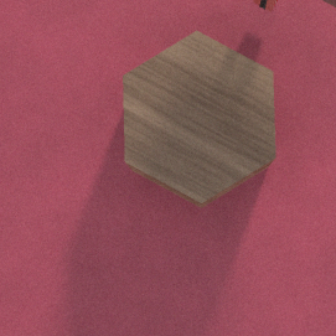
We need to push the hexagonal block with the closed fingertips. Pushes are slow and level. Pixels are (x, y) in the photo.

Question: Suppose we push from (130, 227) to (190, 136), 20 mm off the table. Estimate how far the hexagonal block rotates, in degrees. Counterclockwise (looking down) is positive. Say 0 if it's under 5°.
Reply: 0
